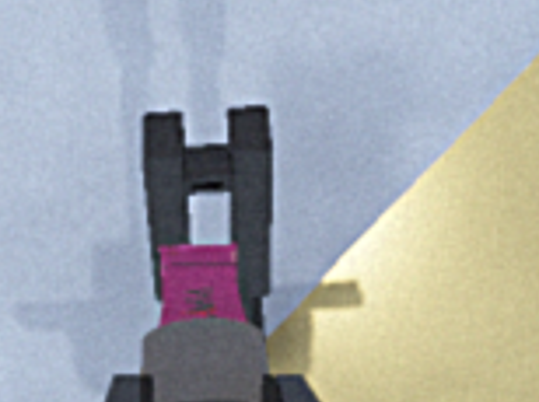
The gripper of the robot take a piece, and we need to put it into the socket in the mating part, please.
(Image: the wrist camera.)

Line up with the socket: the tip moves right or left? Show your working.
Tip at (197, 247), socket at (208, 185)
Gap along the axis ≈ 29.2 mm
Pushed straight in, it lands at (197, 195)
Its miss has a component of 11.4 px left
Scale that way ≈ 4.55 px/mm
Offset = 11.4 / 4.55 = 2.5 mm
=> Right
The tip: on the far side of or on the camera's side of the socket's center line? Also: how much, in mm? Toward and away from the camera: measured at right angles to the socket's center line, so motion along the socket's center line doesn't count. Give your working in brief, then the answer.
Tip at (197, 247), socket at (208, 185)
Gap along the axis ≈ 29.2 mm
Pushed straight in, it lands at (197, 195)
Its miss has a component of 9.2 px away from the camera
Scale that way ≈ 4.41 px/mm
Offset = 9.2 / 4.41 = 2.1 mm
=> Far side, 2.1 mm
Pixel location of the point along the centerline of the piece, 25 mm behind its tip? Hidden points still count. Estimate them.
(200, 303)
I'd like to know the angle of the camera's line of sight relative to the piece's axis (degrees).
23°
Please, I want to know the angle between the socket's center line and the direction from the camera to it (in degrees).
19°
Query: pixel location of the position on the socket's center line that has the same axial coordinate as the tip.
(210, 236)
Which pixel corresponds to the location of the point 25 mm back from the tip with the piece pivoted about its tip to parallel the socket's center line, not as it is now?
(198, 303)
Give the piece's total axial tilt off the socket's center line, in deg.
1°
